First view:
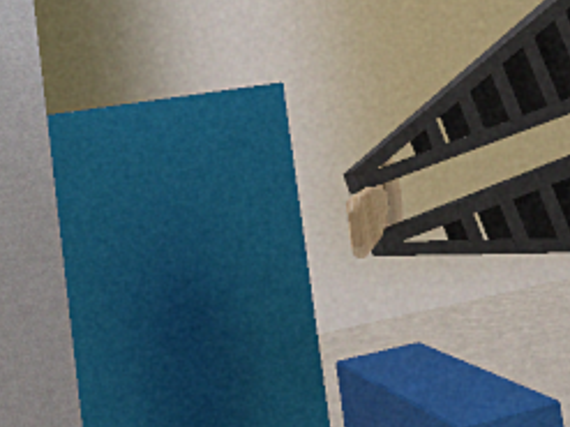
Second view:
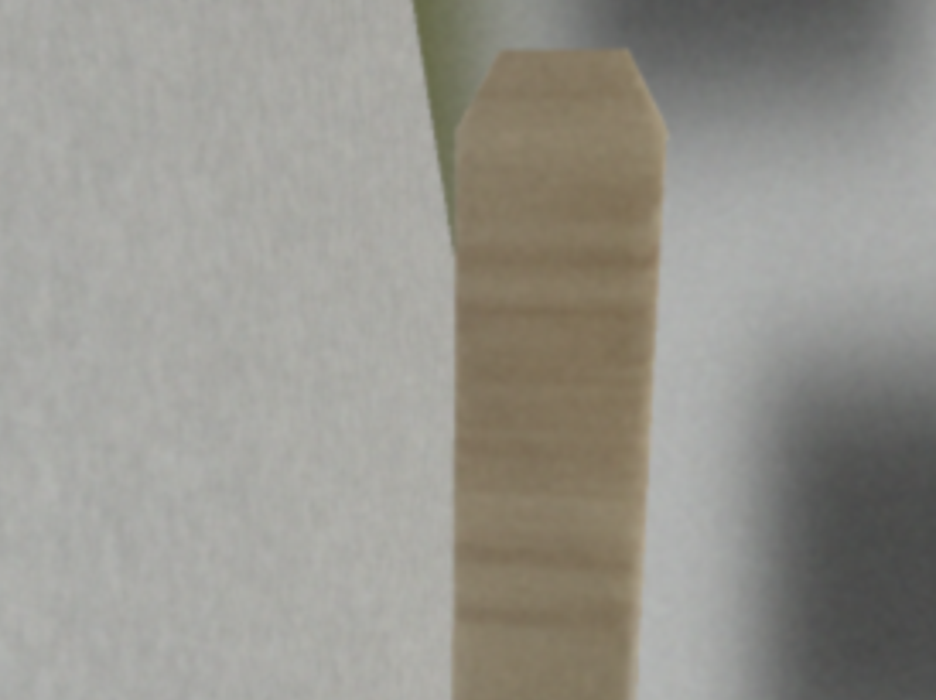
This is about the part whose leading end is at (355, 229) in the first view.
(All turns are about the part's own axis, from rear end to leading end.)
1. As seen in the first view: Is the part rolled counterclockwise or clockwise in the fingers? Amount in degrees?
13° clockwise
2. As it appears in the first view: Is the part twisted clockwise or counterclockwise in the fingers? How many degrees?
13° clockwise
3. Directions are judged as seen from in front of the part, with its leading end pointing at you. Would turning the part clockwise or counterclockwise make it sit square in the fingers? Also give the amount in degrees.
13° counterclockwise
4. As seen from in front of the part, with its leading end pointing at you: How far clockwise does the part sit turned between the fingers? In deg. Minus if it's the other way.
13
